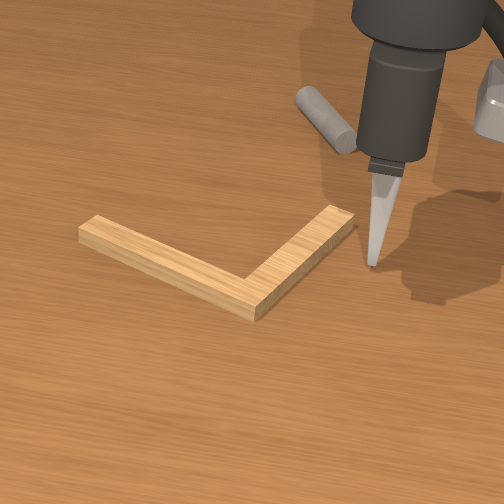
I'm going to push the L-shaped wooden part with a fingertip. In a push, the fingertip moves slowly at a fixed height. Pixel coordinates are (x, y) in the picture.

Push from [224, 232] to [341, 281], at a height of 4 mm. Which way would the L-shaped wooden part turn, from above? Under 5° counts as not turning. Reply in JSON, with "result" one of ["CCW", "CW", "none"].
{"result": "CW"}
